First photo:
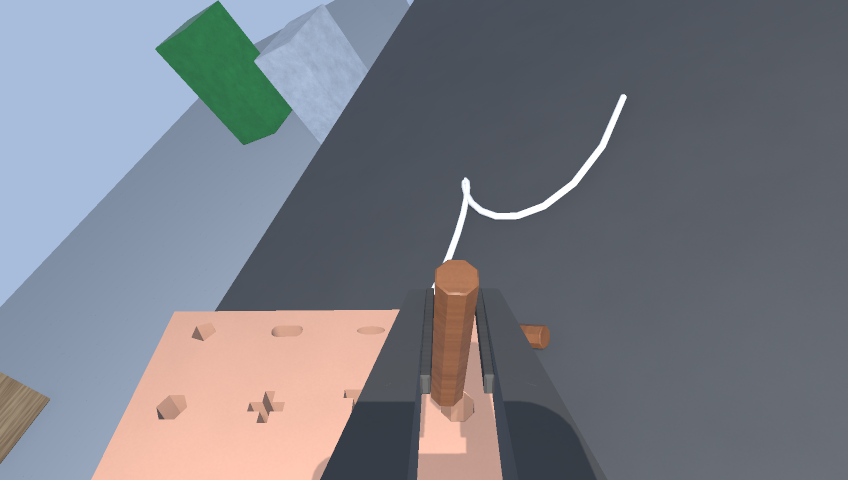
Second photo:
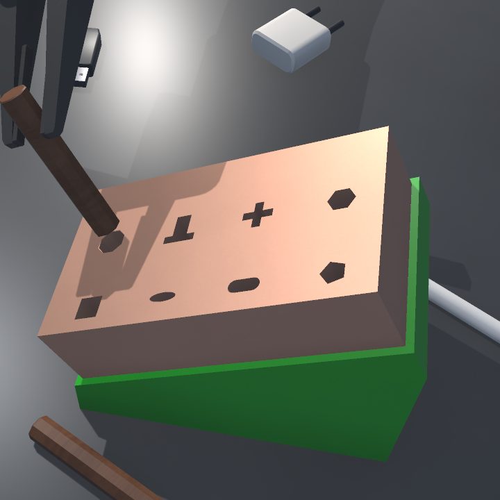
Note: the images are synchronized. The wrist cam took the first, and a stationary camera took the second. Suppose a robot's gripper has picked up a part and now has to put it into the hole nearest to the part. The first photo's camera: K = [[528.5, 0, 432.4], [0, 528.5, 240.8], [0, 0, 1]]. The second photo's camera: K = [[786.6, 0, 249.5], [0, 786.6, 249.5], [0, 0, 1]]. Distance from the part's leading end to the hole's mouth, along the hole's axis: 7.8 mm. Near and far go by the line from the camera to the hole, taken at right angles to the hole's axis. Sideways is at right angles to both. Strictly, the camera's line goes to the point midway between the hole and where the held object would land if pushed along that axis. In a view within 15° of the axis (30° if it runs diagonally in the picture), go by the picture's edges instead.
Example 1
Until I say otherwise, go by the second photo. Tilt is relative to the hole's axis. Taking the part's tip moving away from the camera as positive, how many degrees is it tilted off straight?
-8°

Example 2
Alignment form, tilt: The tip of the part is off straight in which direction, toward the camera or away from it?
The tip is off straight by 8° toward the camera.

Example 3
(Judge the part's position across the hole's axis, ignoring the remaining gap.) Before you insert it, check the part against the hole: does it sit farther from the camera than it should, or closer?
Closer

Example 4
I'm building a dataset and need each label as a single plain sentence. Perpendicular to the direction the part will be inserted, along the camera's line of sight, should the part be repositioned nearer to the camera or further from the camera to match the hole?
It should be repositioned further from the camera.
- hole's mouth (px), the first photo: (457, 405)
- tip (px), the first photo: (446, 391)
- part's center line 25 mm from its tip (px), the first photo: (450, 353)
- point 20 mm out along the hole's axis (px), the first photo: (457, 369)
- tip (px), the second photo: (107, 227)
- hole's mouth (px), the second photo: (111, 241)
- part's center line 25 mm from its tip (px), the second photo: (71, 176)
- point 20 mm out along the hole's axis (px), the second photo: (82, 207)
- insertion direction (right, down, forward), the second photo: [0.41, 0.62, 0.67]
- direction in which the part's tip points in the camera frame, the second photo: [0.42, 0.72, 0.55]
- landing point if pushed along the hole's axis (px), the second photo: (118, 240)
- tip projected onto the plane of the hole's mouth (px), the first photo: (446, 405)

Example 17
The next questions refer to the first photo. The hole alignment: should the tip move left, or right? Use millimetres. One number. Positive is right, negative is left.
3.5

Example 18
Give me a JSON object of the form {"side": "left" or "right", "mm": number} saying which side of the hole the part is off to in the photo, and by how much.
{"side": "left", "mm": 3.5}
